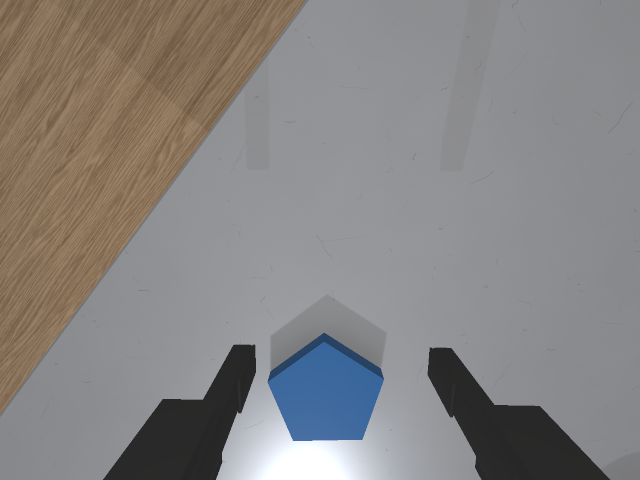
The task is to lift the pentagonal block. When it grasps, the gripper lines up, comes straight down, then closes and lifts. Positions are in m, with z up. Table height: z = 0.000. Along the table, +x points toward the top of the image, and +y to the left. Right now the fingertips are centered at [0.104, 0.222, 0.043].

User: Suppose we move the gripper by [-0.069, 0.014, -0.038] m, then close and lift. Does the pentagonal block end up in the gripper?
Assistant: Yes.

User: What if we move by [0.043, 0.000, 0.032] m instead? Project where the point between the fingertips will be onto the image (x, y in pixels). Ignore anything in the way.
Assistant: [347, 305]

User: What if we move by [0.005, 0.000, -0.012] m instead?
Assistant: [340, 339]

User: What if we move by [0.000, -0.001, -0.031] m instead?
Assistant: [340, 332]

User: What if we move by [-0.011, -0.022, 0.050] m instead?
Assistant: [407, 459]
